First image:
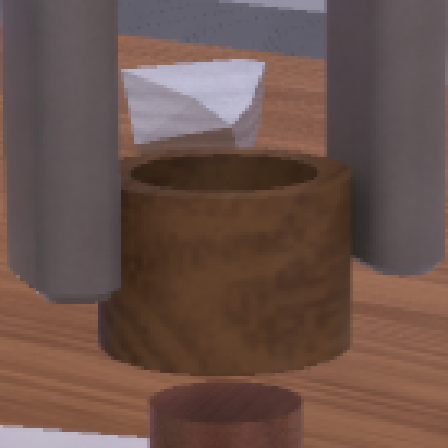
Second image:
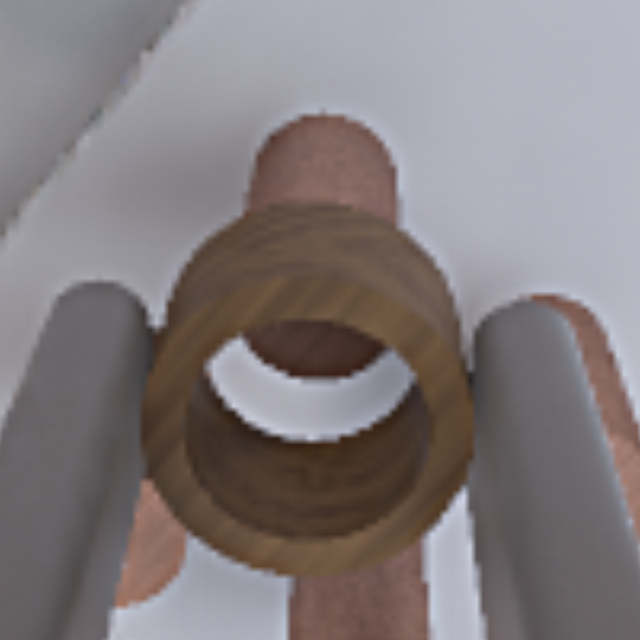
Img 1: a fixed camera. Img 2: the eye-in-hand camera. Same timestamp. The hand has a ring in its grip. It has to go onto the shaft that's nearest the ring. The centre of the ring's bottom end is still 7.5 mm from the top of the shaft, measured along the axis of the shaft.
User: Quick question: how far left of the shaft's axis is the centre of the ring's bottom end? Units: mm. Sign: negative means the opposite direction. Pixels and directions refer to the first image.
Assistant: 0
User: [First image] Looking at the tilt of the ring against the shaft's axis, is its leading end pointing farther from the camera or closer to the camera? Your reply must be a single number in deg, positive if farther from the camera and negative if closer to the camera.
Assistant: 0
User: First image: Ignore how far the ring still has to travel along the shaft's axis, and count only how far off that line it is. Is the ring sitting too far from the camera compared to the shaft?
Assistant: No
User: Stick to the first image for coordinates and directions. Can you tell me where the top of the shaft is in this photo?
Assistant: (225, 401)
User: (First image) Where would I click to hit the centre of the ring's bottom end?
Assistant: (225, 343)
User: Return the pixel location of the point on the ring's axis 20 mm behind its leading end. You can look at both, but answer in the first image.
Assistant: (224, 176)
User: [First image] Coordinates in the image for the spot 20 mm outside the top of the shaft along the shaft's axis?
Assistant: (224, 236)
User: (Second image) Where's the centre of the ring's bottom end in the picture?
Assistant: (311, 341)
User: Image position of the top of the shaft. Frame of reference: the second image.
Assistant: (318, 301)
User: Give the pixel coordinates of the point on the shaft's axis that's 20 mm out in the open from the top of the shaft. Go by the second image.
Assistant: (314, 382)
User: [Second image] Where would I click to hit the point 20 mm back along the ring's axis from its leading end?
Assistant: (307, 431)
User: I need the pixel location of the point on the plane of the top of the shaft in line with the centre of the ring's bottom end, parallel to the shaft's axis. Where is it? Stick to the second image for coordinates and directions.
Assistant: (313, 312)
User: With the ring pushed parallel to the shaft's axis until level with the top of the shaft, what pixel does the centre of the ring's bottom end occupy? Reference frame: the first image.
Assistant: (225, 404)
